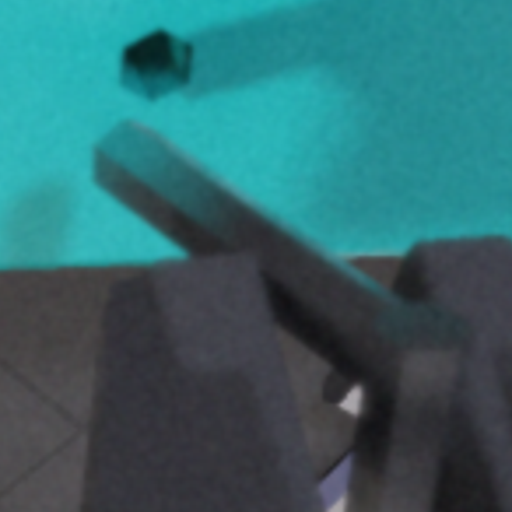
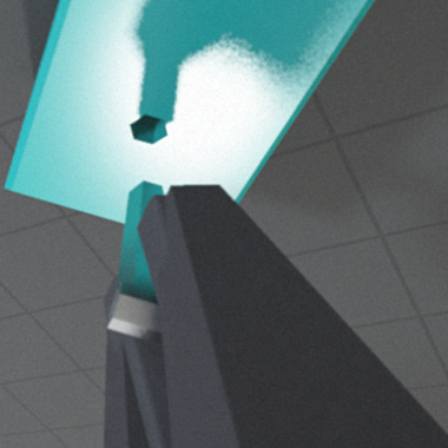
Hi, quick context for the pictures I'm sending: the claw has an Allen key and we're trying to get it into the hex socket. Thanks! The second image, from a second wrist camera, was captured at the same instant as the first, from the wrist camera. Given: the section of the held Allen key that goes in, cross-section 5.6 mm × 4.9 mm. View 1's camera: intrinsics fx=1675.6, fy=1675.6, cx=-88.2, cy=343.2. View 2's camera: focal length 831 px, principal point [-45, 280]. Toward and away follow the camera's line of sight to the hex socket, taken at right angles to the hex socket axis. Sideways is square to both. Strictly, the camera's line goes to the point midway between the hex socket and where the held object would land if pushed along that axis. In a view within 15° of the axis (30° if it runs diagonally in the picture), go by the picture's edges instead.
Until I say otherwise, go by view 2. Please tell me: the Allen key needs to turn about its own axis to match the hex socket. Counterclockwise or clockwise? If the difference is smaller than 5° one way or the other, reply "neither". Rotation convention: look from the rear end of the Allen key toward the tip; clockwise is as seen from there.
neither
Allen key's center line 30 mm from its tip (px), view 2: [138, 309]
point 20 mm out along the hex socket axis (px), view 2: [133, 231]
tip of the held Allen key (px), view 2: [147, 196]
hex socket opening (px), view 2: [148, 130]
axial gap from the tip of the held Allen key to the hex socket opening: 8.8 mm
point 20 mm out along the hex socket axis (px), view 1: [226, 205]
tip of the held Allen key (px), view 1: [120, 153]
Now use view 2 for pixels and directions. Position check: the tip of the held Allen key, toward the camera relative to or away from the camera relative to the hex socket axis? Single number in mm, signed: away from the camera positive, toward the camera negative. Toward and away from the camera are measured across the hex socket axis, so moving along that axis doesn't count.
4.7
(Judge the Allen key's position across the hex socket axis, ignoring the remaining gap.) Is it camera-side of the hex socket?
No.
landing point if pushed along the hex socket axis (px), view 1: [95, 95]
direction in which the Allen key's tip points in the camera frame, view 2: [0.23, -0.52, 0.83]
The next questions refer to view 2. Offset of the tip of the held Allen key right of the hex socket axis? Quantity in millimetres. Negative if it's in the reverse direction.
1.2
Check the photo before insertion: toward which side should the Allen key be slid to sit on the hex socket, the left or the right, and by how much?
The left, 1.2 mm
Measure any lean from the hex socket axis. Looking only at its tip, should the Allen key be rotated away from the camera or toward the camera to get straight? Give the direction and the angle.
Toward the camera, 21°
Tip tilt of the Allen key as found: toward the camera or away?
As found, the tip is tilted 21° away from the camera.
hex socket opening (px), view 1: [156, 65]
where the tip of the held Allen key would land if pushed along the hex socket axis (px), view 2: [153, 154]
